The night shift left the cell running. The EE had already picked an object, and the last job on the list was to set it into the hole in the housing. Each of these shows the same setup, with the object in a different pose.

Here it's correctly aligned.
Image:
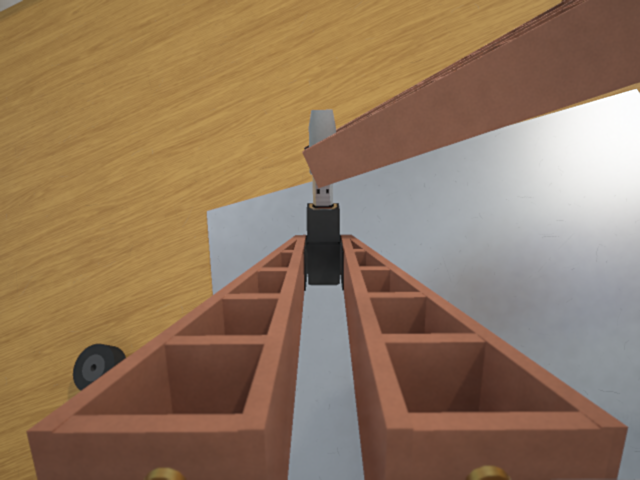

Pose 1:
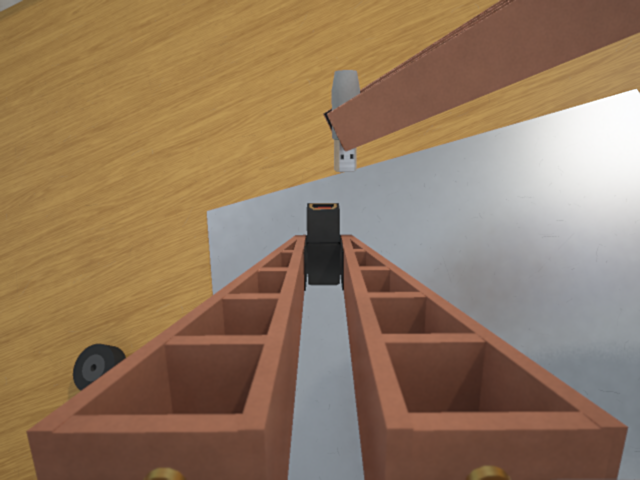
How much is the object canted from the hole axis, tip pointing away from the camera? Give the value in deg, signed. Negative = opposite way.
-3

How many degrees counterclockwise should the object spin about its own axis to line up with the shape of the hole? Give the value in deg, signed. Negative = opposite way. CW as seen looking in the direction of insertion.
-5

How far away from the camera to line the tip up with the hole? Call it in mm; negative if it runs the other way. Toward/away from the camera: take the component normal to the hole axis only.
+1.6
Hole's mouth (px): (323, 206)
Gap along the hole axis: 14.1 mm

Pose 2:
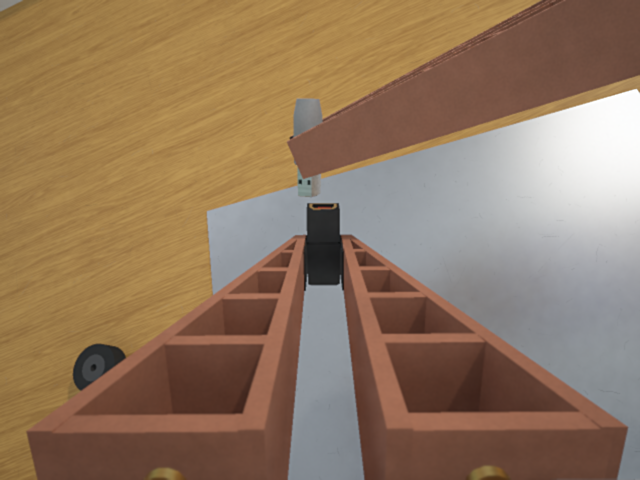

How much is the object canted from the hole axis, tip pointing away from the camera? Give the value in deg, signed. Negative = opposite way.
+2

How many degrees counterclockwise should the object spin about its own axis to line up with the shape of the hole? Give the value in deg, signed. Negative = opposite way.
+19

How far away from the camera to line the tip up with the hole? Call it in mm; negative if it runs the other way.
+0.9
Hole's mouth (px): (323, 206)
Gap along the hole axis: 4.9 mm

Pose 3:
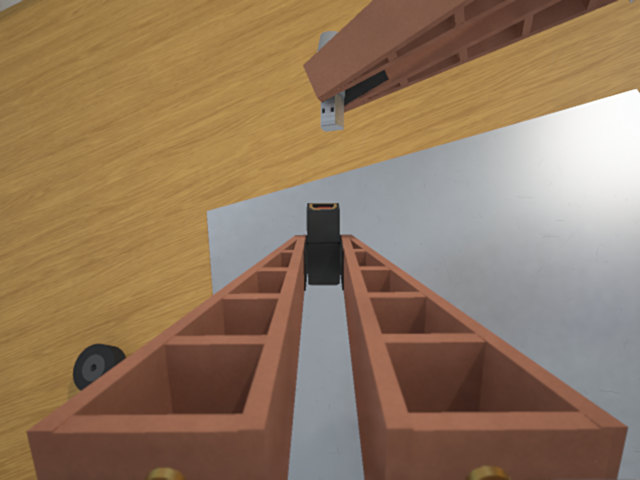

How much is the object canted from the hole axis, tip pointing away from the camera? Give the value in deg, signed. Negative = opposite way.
-20

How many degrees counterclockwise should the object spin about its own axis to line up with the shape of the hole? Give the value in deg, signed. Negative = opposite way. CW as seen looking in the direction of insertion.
+20

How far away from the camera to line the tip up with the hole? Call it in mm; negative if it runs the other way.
-2.6
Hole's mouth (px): (323, 206)
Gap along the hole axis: 29.9 mm

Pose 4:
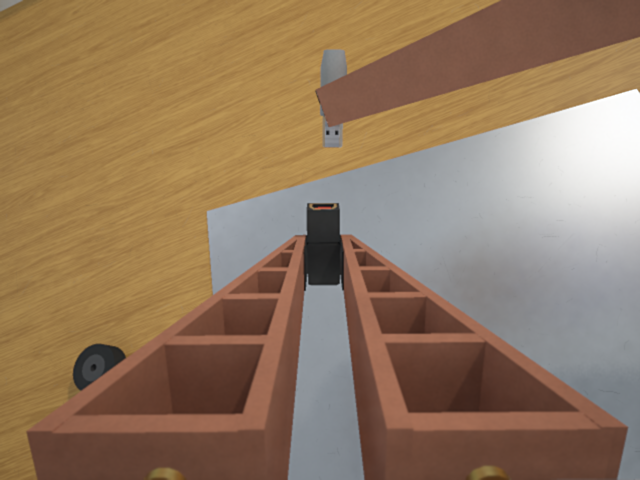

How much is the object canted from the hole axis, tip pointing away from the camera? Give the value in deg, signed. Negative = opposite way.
0

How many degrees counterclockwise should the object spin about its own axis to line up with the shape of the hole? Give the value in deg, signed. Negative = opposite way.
+3

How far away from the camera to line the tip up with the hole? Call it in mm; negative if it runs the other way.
-10.3
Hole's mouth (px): (323, 206)
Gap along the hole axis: 22.2 mm

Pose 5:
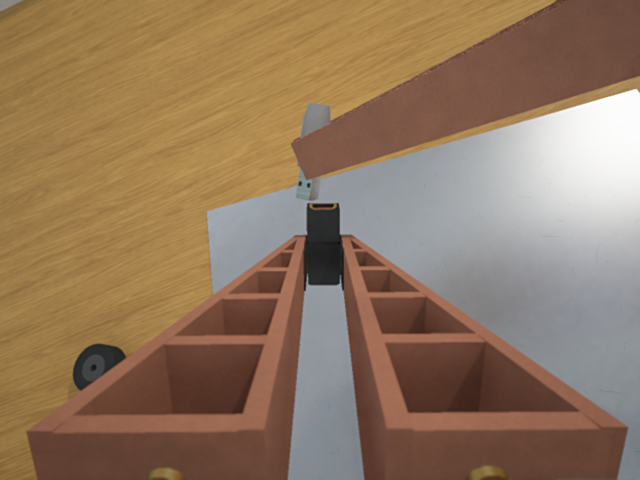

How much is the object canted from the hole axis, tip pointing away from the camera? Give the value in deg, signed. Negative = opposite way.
-4

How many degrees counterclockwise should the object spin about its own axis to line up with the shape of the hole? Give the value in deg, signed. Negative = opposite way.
+20

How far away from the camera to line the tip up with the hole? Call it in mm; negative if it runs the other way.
-0.2
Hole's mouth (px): (323, 206)
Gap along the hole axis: 3.3 mm

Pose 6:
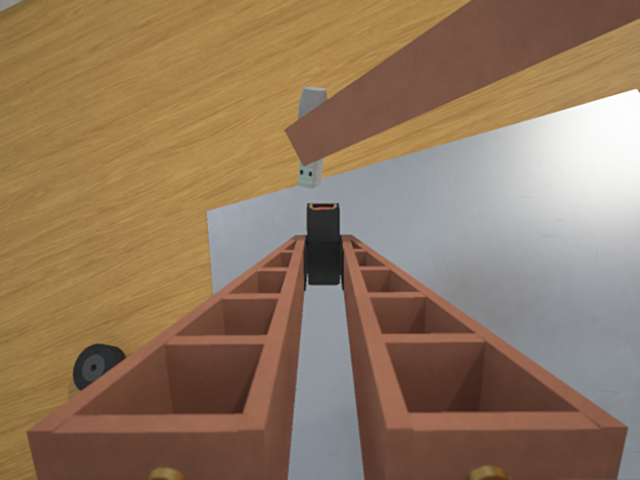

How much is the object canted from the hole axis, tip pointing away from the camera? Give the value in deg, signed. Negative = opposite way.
+9

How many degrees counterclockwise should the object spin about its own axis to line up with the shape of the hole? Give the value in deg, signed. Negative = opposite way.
+19

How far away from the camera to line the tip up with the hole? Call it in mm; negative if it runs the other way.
0.0
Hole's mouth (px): (323, 206)
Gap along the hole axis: 8.7 mm

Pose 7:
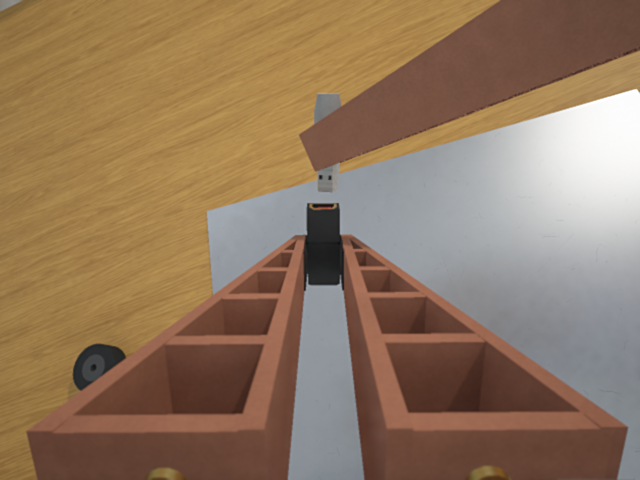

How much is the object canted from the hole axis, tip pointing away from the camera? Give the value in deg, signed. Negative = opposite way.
+3

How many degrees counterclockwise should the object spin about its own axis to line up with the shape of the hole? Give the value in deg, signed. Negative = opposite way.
+12

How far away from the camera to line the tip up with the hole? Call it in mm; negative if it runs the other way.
0.0
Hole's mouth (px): (323, 206)
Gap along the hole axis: 6.6 mm
